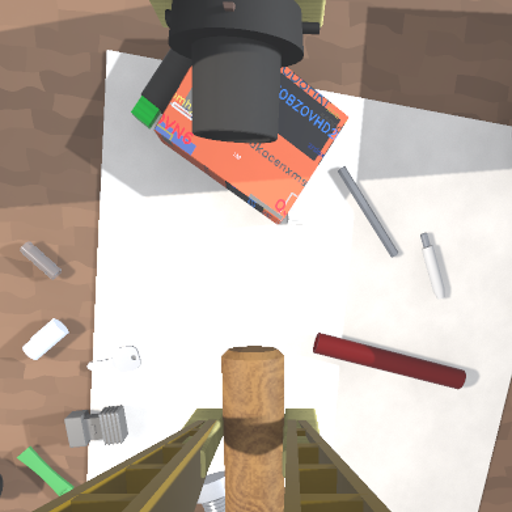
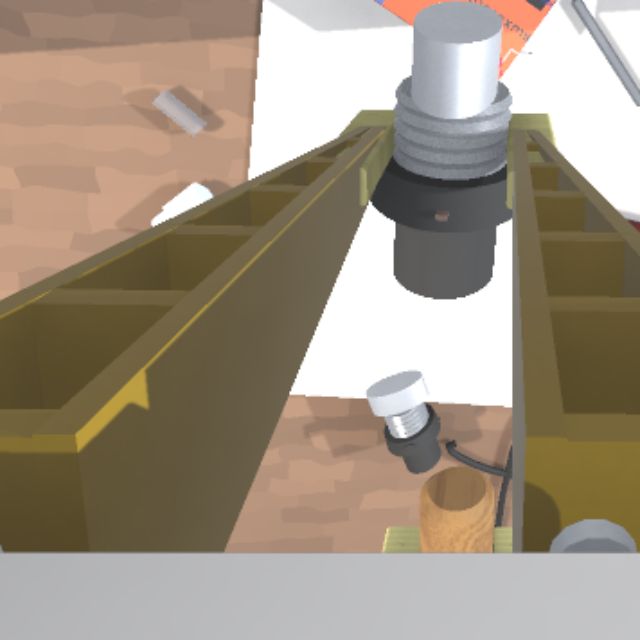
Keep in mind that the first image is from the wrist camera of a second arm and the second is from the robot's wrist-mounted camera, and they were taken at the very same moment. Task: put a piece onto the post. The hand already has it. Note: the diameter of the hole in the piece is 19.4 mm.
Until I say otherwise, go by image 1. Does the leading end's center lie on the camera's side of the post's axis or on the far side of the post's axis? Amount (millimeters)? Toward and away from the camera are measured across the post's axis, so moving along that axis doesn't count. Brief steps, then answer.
Image 1: leading end at (235, 137), post at (252, 349)
Image 2: leading end at (443, 269), post at (457, 487)
Let g be the gap along the axis, d the offset away from image 1's camera, and s the offset to the right in image 1
s ≈ -3.8 mm
In image 1 it looks 58.2 mm out along the axis: 0.99 g + 0.13 d = 58.2
In image 2 it looks 44.6 mm out along the axis: 0.74 g + 0.67 d + 0.02 s = 44.6
Solving: g = 58.5 mm, d = 2.0 mm
So: far side, 2.0 mm

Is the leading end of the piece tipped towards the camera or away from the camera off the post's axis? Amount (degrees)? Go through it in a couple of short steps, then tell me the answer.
Leading end at (235, 137)
30 mm back along its center line: (237, 8)
If it were straight, that would be at (232, 14)
The difference has a component of 7.5 px towards the camera
At about 1.98 px/mm, that's 7.5 / 1.98 = 3.8 mm
Its tail end leans asin(3.8 / 30) = 7° that way, so its leading end points away from the camera
So: away, 7°

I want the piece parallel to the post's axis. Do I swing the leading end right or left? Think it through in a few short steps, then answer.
Leading end at (235, 137)
30 mm back along its center line: (237, 8)
If it were straight, that would be at (232, 14)
The difference has a component of 5.3 px right
At about 3.87 px/mm, that's 5.3 / 3.87 = 1.4 mm
Its tail end leans asin(1.4 / 30) = 3° that way, so its leading end points left
So: right
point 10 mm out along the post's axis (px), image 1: (252, 315)
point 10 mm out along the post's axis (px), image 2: (457, 453)
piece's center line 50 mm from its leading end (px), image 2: (456, 67)
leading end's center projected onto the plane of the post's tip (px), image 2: (442, 483)
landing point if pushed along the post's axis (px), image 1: (239, 348)

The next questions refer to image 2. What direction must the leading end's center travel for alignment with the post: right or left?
right

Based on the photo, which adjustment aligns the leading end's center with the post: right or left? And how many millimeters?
right, 3.9 mm
